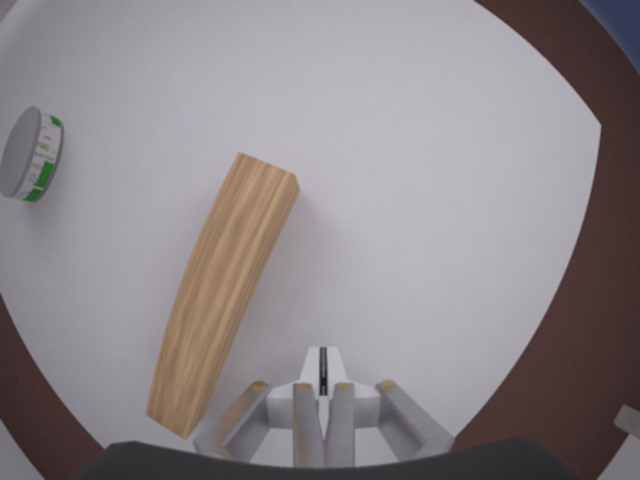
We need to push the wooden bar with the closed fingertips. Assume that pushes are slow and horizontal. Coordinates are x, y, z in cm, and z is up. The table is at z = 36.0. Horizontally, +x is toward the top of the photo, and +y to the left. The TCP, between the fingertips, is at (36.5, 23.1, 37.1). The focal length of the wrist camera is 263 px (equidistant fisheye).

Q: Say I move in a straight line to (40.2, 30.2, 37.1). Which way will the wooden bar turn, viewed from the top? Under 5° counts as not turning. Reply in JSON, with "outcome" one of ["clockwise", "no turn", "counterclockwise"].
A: {"outcome": "counterclockwise"}

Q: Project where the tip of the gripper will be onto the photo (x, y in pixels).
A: (189, 282)

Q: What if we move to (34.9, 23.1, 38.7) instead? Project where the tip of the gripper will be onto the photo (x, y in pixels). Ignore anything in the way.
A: (323, 400)

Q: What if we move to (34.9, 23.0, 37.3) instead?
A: (325, 387)
